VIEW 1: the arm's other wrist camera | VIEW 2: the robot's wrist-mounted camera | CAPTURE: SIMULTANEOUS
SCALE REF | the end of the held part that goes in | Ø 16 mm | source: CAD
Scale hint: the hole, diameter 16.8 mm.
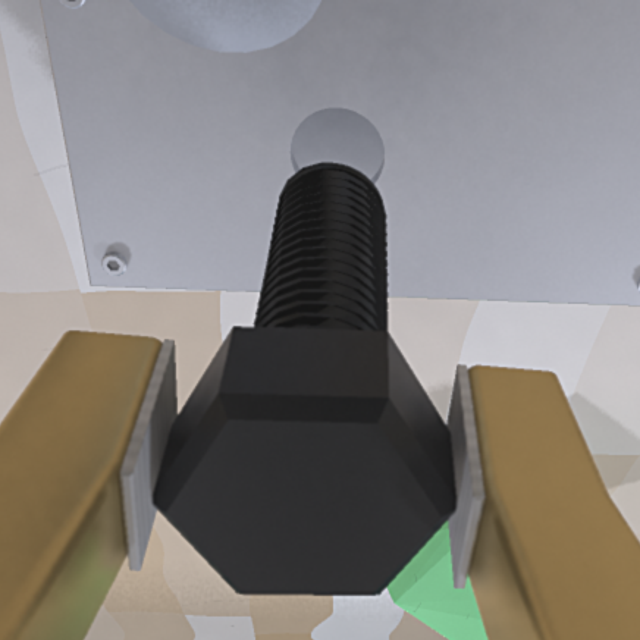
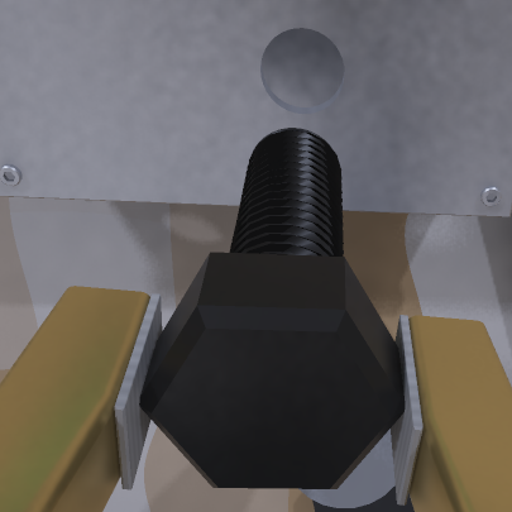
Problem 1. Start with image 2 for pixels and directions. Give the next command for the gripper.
Shift the held part 5 mm towards the camera. Then guide it straight in.
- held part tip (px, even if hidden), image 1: [332, 212]
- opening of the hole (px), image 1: [337, 154]
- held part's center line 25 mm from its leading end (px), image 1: [324, 300]
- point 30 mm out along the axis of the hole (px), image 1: [331, 229]
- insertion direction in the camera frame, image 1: [-0.05, -0.62, 0.78]
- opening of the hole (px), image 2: [302, 72]
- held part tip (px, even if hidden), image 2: [294, 171]
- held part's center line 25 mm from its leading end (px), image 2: [288, 241]
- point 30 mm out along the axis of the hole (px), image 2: [297, 127]
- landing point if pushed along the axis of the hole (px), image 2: [301, 99]
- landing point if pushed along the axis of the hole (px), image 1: [339, 124]
